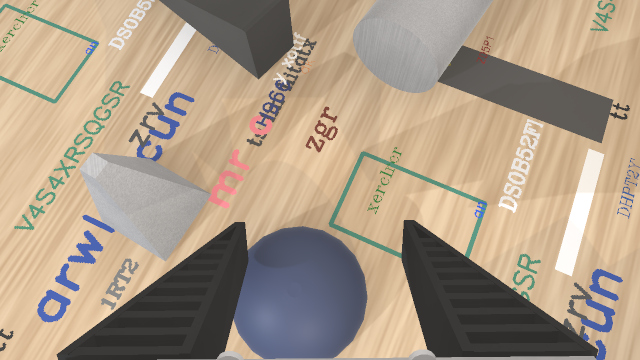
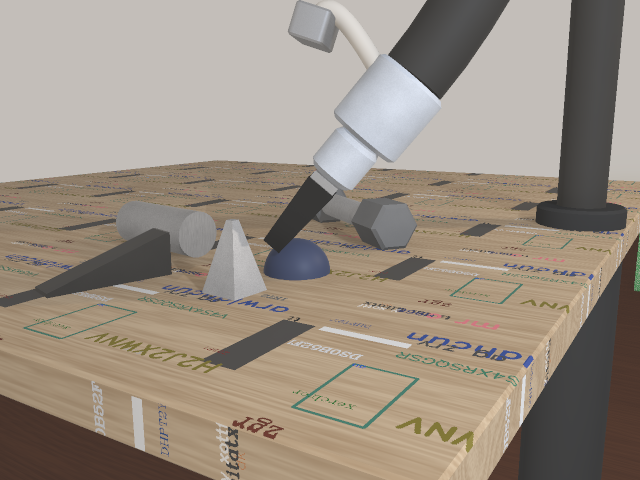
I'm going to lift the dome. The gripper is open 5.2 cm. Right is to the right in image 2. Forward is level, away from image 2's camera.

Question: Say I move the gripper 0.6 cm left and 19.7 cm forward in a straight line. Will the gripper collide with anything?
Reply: Yes
